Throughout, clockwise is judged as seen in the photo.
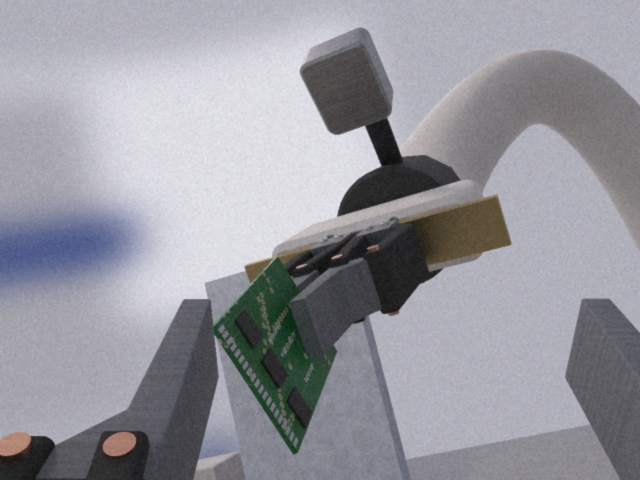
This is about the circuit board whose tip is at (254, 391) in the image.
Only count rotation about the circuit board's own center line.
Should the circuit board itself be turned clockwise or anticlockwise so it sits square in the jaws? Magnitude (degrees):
11.8° clockwise
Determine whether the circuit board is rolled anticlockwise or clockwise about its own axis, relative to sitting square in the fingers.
anticlockwise
